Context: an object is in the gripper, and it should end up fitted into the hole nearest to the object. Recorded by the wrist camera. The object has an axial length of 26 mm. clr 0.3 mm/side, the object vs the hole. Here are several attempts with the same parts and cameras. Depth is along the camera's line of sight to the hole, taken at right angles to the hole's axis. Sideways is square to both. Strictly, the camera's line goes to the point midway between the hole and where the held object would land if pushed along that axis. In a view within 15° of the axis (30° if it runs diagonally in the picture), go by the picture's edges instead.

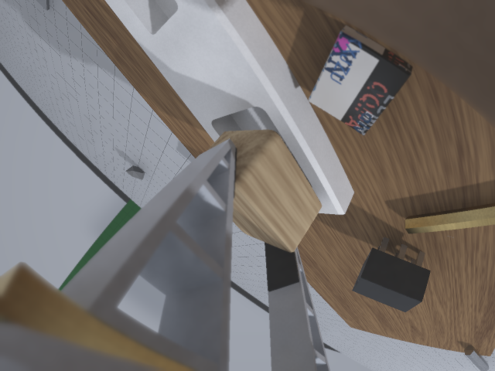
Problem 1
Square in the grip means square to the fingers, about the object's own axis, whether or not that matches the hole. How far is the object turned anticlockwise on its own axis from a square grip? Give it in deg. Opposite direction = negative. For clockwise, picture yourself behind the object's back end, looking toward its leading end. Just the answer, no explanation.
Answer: 0
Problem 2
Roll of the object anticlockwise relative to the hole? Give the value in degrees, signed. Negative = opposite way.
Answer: -3
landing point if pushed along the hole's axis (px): (277, 163)
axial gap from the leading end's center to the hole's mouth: 3 mm

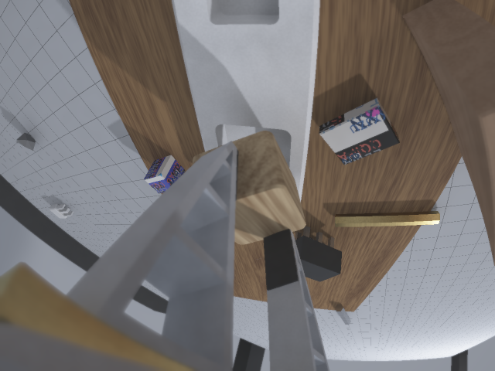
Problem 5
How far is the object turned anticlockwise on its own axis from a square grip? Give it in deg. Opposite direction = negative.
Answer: -8
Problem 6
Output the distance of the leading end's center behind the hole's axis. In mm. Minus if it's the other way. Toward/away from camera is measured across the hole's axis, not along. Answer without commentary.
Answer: -8
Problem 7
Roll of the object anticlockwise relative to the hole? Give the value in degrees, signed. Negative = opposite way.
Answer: +17
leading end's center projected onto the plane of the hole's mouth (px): (254, 152)
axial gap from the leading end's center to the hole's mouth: 12 mm

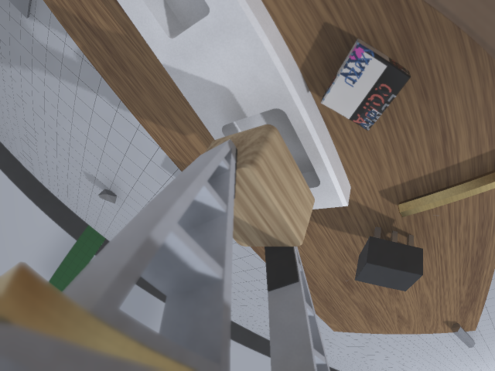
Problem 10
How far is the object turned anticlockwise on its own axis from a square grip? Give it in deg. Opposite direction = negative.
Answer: 0
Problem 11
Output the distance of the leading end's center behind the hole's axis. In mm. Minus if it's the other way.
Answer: 0
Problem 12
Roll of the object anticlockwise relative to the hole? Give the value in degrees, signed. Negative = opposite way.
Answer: 0
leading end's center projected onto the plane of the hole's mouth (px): (271, 156)
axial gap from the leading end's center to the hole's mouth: 11 mm

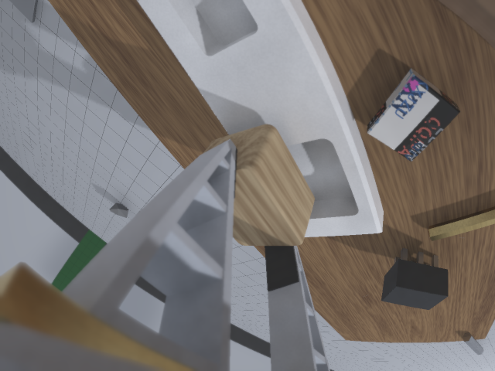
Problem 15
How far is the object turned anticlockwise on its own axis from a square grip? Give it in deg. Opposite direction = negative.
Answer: 0
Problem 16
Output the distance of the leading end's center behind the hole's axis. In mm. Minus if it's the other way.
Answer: -1
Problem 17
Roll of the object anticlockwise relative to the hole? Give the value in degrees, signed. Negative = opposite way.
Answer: 0
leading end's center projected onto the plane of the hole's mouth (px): (266, 166)
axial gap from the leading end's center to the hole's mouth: 3 mm

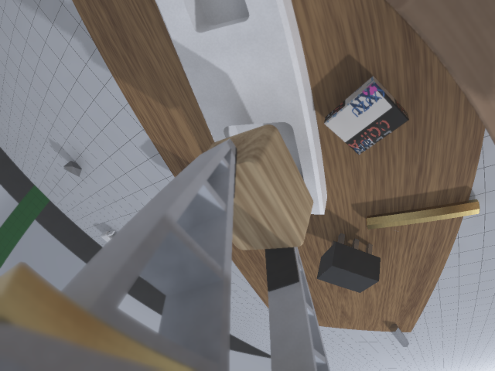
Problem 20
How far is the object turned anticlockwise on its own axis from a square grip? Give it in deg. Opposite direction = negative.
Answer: 0
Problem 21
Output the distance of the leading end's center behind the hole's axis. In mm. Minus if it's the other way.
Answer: -6
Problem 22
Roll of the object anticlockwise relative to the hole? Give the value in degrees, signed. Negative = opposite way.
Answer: +14
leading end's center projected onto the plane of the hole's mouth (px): (271, 155)
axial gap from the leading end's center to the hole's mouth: 14 mm

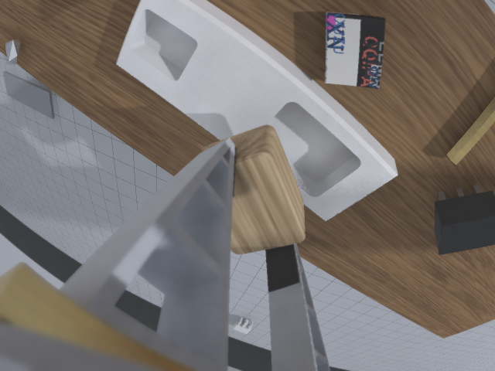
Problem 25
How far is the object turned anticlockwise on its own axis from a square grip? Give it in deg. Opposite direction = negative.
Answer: -6
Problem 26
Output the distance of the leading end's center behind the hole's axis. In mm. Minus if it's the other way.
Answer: +11
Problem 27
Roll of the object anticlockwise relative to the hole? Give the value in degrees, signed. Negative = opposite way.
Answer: -30
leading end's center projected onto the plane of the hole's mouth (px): (263, 158)
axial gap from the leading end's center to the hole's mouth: 16 mm

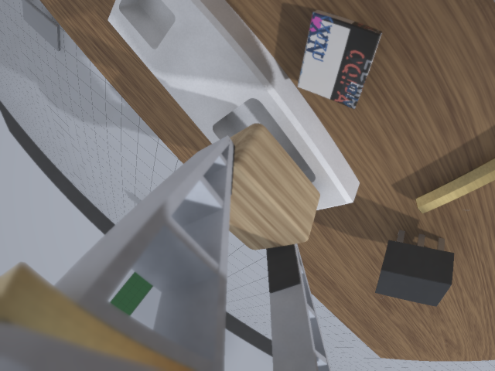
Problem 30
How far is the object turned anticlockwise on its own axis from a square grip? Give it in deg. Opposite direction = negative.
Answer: +12
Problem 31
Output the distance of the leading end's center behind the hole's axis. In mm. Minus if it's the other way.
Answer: +3
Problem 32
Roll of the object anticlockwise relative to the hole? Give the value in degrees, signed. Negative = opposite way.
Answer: -2
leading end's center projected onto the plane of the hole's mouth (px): (271, 164)
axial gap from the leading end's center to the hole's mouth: 7 mm

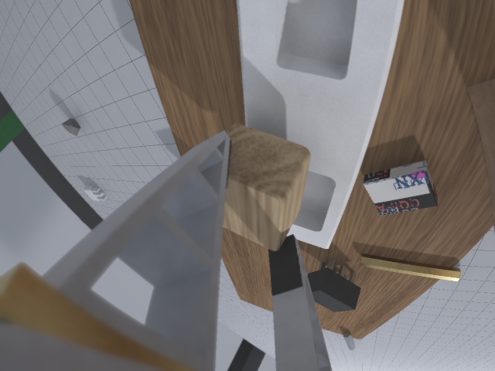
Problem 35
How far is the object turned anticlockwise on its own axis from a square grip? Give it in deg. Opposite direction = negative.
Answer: -32
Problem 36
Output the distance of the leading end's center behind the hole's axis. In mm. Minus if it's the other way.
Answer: -20
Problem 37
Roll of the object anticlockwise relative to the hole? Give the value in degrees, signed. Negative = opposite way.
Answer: -2
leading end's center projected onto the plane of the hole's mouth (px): (274, 161)
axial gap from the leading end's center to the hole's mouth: 6 mm
